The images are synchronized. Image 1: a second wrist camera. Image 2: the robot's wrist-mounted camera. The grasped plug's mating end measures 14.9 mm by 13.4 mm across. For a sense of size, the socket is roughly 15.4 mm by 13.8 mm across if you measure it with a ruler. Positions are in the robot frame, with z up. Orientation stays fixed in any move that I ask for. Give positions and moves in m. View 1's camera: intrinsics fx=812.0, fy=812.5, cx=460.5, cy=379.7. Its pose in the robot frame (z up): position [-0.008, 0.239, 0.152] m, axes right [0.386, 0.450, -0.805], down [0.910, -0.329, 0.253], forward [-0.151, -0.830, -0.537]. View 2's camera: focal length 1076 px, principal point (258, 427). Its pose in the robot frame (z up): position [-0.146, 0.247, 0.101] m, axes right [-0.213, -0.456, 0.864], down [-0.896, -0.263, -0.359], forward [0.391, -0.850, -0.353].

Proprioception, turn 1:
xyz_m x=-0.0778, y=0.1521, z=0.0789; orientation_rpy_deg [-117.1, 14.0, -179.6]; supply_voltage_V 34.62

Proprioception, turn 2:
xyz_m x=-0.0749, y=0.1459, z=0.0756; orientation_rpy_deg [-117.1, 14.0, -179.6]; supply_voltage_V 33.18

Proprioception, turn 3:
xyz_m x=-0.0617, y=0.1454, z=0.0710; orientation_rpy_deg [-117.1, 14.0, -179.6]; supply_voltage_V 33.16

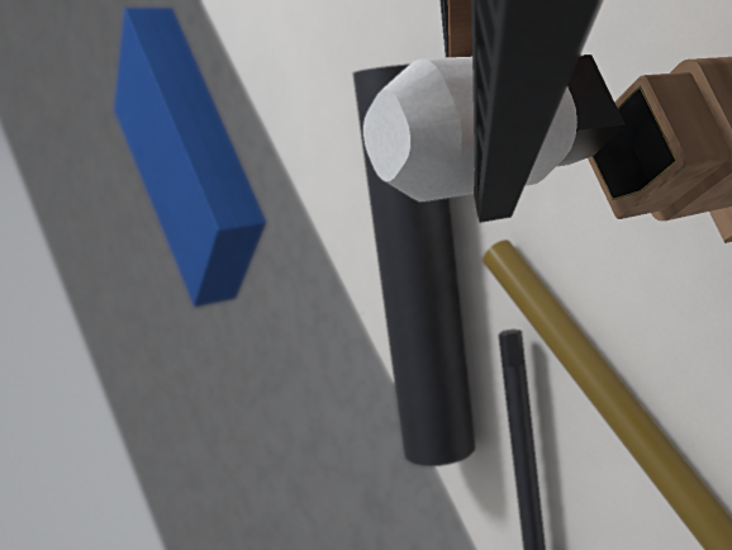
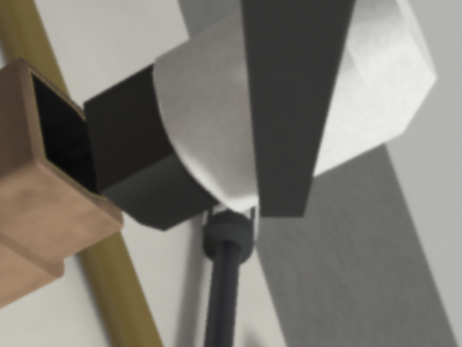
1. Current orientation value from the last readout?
[-117.1, 14.0, -179.6]
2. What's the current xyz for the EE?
x=-0.0617, y=0.1454, z=0.0710
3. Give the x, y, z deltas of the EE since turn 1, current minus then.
x=0.0161, y=-0.0067, z=-0.0079
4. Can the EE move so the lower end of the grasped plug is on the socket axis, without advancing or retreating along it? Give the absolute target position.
x=-0.0539, y=0.1462, z=0.0710
